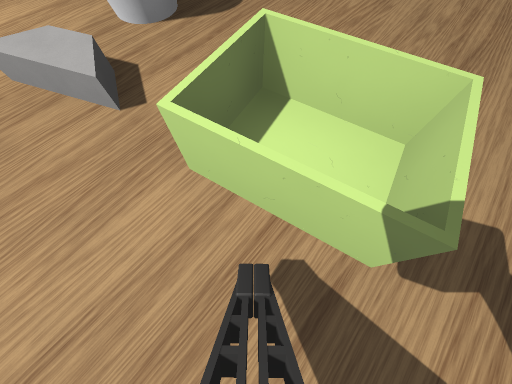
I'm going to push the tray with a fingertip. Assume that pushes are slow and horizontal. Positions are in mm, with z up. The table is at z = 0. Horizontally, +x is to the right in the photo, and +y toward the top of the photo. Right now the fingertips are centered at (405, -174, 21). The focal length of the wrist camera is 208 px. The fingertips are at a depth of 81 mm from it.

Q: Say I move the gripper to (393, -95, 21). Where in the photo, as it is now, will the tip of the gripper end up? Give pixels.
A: (232, 121)

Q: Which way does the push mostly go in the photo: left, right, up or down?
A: up

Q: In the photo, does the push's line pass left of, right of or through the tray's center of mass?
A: Left of it

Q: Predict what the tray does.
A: It slides, and turns clockwise by about 30° (seen from above).
